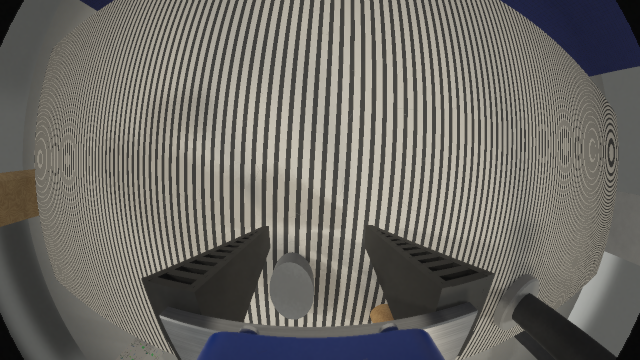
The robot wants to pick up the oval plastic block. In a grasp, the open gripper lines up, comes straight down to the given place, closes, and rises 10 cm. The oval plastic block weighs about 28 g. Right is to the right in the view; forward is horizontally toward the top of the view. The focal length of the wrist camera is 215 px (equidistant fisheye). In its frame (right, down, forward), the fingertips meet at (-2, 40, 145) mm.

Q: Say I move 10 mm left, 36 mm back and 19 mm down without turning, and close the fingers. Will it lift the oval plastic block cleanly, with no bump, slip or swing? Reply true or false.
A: true
